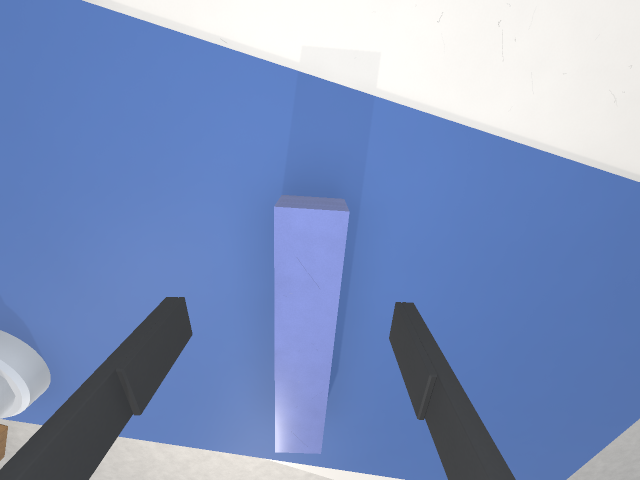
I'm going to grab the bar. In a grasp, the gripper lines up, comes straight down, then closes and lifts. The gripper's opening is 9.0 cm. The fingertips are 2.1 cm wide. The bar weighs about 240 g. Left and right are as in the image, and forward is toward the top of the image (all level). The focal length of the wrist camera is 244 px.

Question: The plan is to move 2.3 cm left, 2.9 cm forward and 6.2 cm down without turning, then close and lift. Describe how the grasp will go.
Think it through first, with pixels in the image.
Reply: Open fingertips: (191, 213) and (334, 217)
Their height above the table: 0.8 cm
Way in: a finger hits the bar at (338, 211).
Answer: A finger hits the bar on the way in.

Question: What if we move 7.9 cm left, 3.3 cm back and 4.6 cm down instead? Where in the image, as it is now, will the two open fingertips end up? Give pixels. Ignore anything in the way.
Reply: (115, 310) and (250, 313)

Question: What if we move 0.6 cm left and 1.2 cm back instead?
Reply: (182, 337) and (376, 341)
